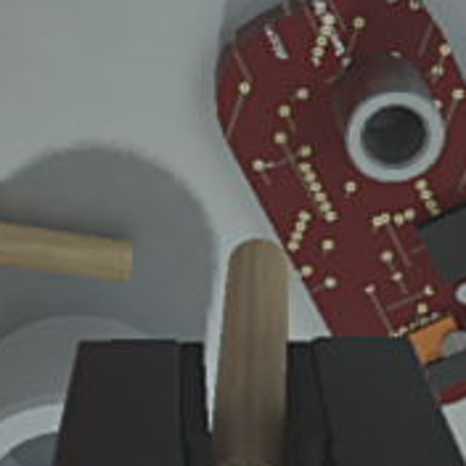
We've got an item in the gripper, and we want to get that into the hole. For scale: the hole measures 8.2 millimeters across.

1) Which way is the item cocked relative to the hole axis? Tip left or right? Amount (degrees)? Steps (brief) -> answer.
Tip at (258, 263)
30 mm back along its center line: (249, 418)
If it were straight, that would be at (280, 418)
The difference has a component of 30.4 px left
At about 11.98 px/mm, that's 30.4 / 11.98 = 2.5 mm
Its back end leans asin(2.5 / 30) = 5° that way, so its tip points right
=> Right, 5 degrees
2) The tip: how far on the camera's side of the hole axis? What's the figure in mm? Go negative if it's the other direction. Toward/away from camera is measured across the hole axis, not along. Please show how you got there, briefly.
Tip at (258, 263), hole at (395, 136)
Gap along the axis ≈ 47.5 mm
Pushed straight in, it lands at (236, 106)
Its miss has a component of 71.8 px closer to the camera
Scale that way ≈ 7.18 px/mm
Offset = 71.8 / 7.18 = 10.0 mm
=> 10.0
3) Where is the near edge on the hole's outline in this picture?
(388, 108)
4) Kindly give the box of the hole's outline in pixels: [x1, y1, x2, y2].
[364, 107, 426, 166]
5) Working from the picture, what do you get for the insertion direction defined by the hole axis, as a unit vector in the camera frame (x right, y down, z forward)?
[-0.02, -0.37, 0.93]
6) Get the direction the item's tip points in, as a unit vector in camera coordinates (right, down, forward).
[0.06, -0.37, 0.93]
